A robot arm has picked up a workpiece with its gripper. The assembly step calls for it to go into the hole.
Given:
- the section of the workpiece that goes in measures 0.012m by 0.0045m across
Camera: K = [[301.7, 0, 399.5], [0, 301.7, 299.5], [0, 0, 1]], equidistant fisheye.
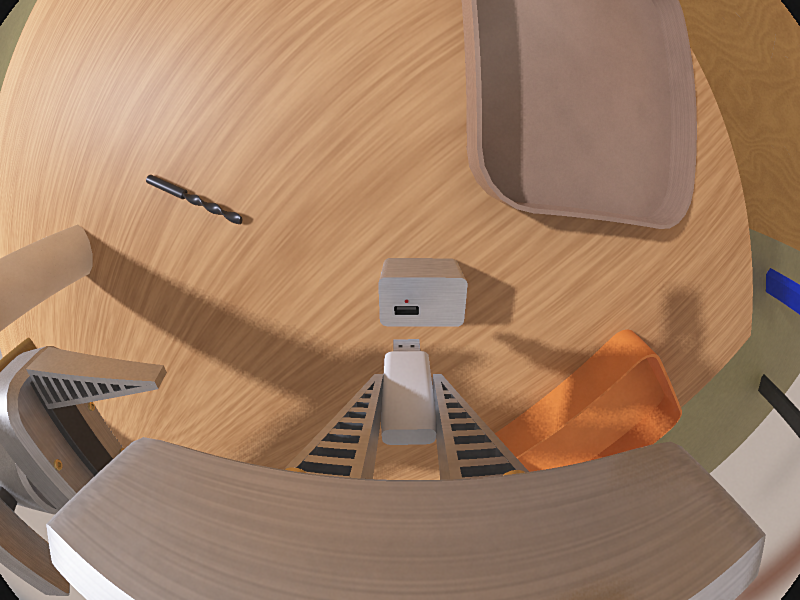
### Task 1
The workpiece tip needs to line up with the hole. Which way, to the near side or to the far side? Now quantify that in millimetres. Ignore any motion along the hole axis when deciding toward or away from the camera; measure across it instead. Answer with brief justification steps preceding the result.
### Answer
Leading end at (406, 342), hole at (406, 310)
Gap along the axis ≈ 21.1 mm
Pushed straight in, it lands at (406, 320)
Its miss has a component of 10.2 px to the far side
Scale that way ≈ 1.7 px/mm
Offset = 10.2 / 1.7 = 6.0 mm
Answer: near side, 6.0 mm

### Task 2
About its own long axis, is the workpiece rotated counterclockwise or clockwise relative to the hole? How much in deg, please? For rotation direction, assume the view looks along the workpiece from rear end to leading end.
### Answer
counterclockwise, 1 degree

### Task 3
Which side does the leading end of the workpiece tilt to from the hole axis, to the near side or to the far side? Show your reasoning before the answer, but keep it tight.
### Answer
Leading end at (406, 342)
50 mm back along its center line: (408, 429)
If it were straight, that would be at (404, 425)
The difference has a component of 3.6 px to the far side
At about 1.93 px/mm, that's 3.6 / 1.93 = 1.9 mm
Its rear end leans asin(1.9 / 50) = 2° that way, so its leading end points to the near side
Answer: near side

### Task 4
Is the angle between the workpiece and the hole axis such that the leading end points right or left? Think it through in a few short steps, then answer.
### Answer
Leading end at (406, 342)
50 mm back along its center line: (408, 429)
If it were straight, that would be at (404, 425)
The difference has a component of 4.6 px right
At about 3.04 px/mm, that's 4.6 / 3.04 = 1.5 mm
Its rear end leans asin(1.5 / 50) = 2° that way, so its leading end points left
Answer: left
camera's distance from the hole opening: 15.5 cm
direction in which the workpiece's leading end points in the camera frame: [0.00, -0.46, 0.89]
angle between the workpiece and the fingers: 15 degrees
